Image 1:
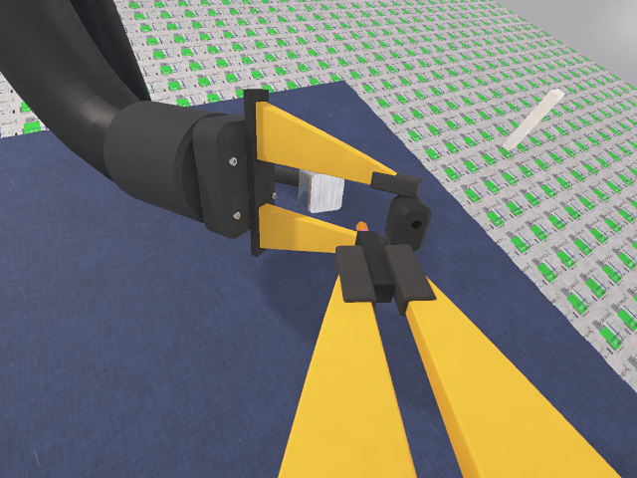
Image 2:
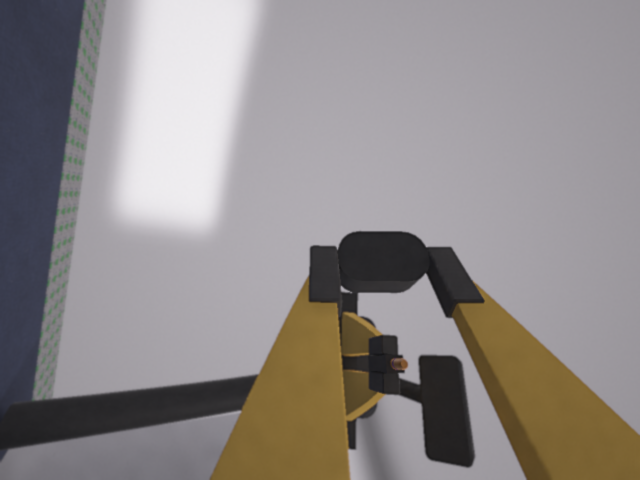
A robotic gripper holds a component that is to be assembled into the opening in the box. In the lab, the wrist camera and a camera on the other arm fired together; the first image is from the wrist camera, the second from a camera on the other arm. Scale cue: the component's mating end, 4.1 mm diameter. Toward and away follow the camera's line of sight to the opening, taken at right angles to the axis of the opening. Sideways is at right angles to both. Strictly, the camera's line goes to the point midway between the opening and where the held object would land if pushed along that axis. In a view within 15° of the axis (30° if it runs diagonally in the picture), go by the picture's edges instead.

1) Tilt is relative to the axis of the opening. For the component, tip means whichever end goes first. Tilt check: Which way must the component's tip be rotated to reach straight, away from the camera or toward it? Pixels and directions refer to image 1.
The tip must be rotated 6° away from the camera.

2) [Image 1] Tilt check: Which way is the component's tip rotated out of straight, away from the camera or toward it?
The tip is rotated 6° toward the camera.

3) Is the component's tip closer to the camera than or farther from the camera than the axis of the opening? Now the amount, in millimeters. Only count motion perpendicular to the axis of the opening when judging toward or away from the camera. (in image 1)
closer, 25 mm

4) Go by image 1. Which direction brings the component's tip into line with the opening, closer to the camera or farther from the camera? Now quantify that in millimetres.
farther, 25 mm
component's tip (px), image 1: (360, 224)
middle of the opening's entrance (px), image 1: (416, 225)
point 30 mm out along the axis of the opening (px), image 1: (440, 261)
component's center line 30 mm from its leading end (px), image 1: (377, 278)
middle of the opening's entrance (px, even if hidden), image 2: (385, 268)
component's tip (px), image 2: (404, 364)
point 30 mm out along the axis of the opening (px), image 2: (370, 290)
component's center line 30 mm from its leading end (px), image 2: (380, 363)
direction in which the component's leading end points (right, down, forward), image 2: [0.12, -0.40, -0.91]
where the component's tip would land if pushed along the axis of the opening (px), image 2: (423, 361)
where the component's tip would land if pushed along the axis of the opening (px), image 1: (354, 203)

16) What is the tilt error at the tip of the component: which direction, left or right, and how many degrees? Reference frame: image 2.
Right, 6°

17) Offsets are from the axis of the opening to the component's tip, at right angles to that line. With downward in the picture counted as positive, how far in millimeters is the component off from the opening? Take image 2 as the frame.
+31 mm

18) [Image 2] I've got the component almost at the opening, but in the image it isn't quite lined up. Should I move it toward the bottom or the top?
top
